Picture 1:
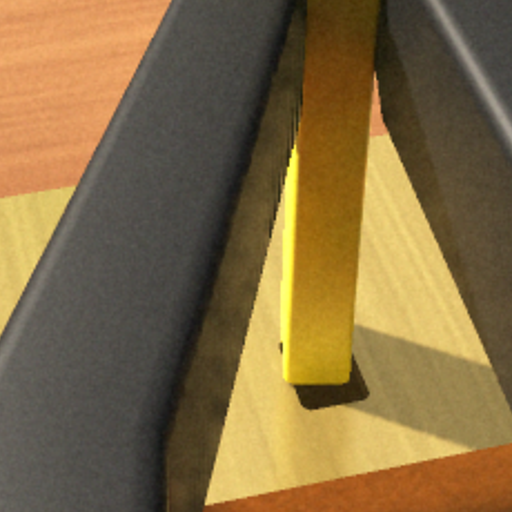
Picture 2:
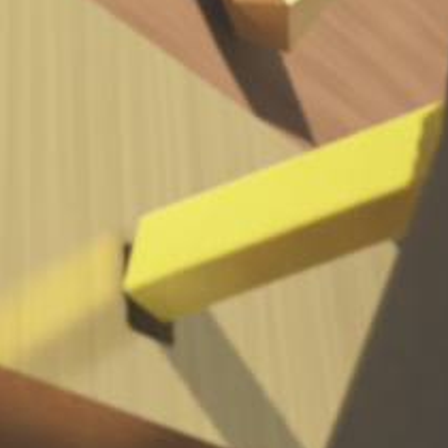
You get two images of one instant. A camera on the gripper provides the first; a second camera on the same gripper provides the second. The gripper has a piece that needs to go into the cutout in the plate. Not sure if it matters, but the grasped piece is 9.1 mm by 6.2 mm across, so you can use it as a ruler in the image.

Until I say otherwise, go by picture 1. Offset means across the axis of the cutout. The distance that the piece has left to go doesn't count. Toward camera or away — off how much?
2.1 mm away from the camera.
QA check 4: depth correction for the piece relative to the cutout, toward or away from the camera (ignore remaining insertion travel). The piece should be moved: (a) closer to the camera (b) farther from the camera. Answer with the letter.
a
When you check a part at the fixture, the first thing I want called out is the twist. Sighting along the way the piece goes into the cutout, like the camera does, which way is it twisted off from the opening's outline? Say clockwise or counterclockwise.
clockwise
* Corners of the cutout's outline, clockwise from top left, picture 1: (276, 340), (341, 328), (372, 398), (303, 412)
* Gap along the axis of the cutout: 0.7 mm
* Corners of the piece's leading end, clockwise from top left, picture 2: (140, 214), (181, 249), (164, 326), (120, 291)
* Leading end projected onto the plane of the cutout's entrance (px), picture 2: (146, 272)
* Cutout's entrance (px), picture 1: (323, 368)
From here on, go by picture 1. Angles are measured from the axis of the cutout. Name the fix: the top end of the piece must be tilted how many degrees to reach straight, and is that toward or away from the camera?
6 degrees away from the camera
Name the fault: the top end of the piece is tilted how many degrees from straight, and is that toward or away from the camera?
6 degrees toward the camera
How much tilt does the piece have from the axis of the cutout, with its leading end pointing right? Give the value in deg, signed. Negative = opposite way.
-2
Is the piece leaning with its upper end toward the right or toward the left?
Its upper end is leaning toward the right.
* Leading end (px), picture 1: (314, 347)
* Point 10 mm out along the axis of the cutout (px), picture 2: (237, 250)
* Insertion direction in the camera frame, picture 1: [0.03, 0.87, 0.49]
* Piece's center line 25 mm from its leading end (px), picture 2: (379, 184)
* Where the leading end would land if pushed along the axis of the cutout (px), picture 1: (314, 352)
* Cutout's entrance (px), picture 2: (148, 294)
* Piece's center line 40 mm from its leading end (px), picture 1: (334, 27)
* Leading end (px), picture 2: (151, 269)
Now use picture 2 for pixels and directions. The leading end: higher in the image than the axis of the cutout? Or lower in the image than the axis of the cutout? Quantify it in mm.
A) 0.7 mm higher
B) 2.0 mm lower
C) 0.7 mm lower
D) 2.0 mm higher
D
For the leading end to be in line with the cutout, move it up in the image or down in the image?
Down
